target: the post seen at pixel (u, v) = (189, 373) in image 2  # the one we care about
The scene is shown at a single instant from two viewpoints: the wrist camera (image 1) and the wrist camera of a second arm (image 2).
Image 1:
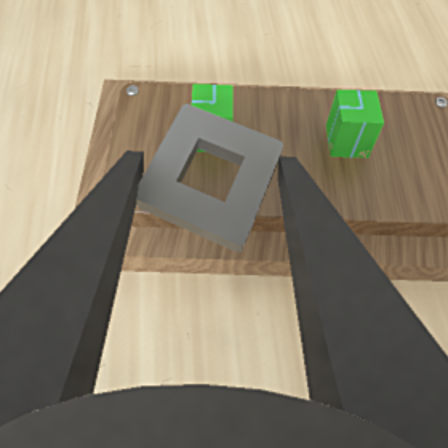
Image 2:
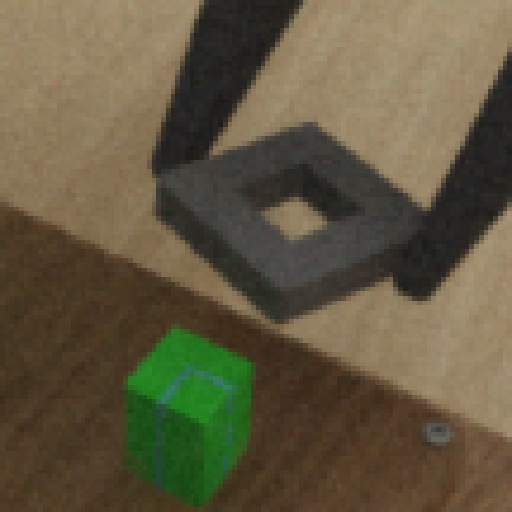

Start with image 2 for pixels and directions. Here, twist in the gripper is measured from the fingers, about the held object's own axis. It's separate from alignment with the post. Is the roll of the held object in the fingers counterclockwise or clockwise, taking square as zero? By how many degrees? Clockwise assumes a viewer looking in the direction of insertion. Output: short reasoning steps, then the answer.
Across its lower end, its midline runs from [230, 182] to [359, 293]
Square in the fingers, that would run from [205, 197] to [383, 276]
So it's rolled about 22° clockwise
=> clockwise, 22°
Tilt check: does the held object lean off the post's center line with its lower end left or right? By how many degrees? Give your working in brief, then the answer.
Lower end at [292, 235]
10 mm back along its center line: [300, 189]
If it were straight, that would be at [296, 193]
The difference has a component of 3.6 px right
At about 6.04 px/mm, that's 3.6 / 6.04 = 0.6 mm
Its top leans asin(0.6 / 10) = 3° that way, so its lower end points left
=> left, 3°
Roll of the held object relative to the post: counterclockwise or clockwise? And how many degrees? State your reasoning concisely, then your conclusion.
Across its lower end, its midline runs from [230, 182] to [359, 293]
Matched to the post, that would run from [205, 197] to [383, 276]
So it's rolled about 22° clockwise
=> clockwise, 22°
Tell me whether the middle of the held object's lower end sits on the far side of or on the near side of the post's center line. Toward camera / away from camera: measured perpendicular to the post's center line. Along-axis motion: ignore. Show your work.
Image 2: lower end at [292, 235], post at [189, 373]
Image 1: lower end at [210, 178], post at [212, 100]
Let g be the gap along the axis, d the offset away from image 2's camera, and s the offset to the right in image 2
s ≈ 15.2 mm
In image 2 it looks 24.4 mm out along the axis: 0.64 g + 0.77 d - 0.04 s = 24.4
In image 1 it looks -24.6 mm out along the axis: 0.62 g - 0.7 d - 0.36 s = -24.6
Solving: g = 3.0 mm, d = 30.0 mm
=> far side
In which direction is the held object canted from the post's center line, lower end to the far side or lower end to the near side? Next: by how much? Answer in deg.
near side, 6°
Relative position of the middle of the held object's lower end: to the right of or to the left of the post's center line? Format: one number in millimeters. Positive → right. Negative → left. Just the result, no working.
15.2
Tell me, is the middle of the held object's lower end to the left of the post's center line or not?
no
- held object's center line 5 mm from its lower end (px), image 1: [210, 172]
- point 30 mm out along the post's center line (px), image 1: [214, 41]
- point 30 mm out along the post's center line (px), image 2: [194, 241]
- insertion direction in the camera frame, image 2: [-0.01, 0.69, 0.72]
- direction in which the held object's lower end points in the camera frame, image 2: [-0.08, 0.76, 0.65]
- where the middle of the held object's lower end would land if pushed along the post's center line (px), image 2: [290, 247]
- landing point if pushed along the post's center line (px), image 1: [210, 183]
